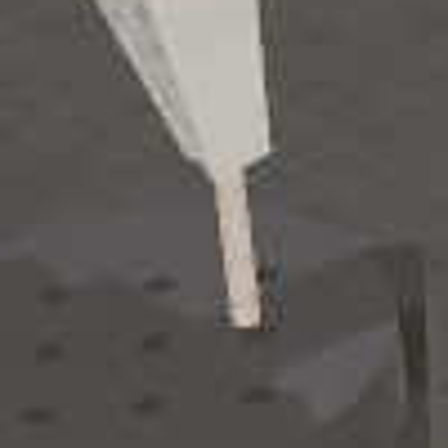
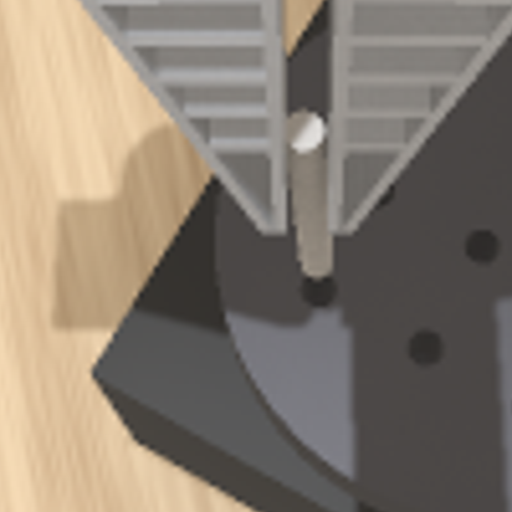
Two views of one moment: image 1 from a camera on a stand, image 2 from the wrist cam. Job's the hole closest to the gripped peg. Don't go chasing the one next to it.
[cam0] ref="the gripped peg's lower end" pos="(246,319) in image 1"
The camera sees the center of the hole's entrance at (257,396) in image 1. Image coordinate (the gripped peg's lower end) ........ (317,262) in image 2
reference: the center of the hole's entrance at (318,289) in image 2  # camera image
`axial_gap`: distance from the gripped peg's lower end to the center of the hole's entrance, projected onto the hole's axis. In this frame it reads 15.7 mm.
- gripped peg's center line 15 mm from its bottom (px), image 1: (237,244)
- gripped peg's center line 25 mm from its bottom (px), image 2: (312,213)
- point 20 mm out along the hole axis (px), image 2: (319,252)
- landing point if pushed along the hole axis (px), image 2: (317,291)
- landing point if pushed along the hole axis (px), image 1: (259,396)
